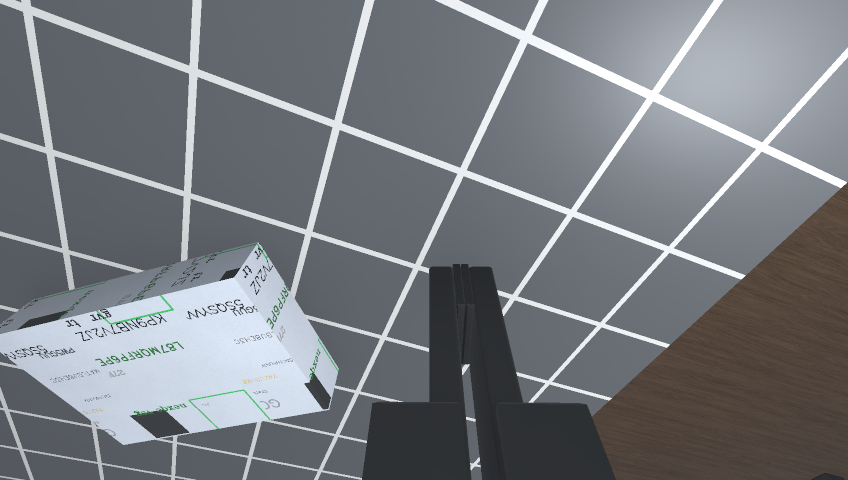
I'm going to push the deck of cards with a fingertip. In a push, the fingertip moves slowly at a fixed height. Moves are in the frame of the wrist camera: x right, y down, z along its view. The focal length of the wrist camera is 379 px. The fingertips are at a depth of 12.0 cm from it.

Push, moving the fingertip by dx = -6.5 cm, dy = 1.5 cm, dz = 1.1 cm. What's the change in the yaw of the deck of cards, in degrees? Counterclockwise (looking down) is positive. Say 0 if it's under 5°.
0

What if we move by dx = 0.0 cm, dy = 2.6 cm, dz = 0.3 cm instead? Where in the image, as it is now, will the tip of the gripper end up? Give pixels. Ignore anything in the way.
(457, 372)

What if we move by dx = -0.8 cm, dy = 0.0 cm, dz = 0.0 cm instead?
(434, 293)
